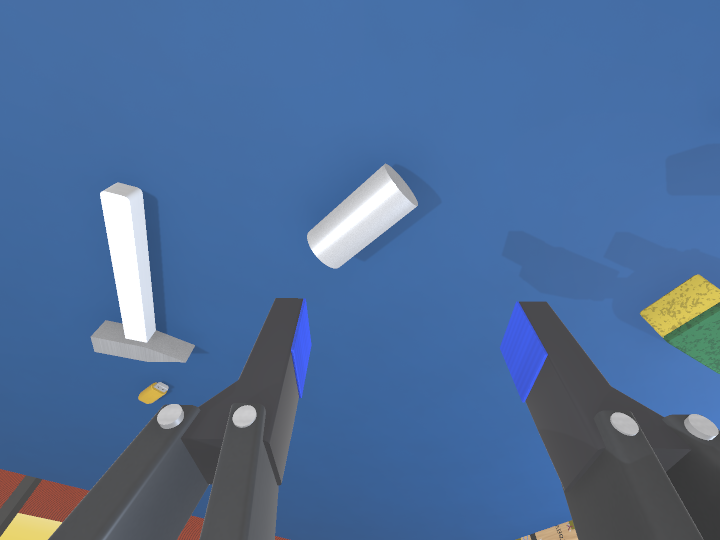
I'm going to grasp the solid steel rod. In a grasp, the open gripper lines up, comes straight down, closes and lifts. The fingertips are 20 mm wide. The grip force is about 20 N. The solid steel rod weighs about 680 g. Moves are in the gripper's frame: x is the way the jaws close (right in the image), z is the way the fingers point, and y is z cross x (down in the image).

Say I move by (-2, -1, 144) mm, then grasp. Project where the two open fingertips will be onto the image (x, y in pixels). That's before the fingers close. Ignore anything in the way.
(337, 169) and (431, 169)

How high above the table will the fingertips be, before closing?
26 mm

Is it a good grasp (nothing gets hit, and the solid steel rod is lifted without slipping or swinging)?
No
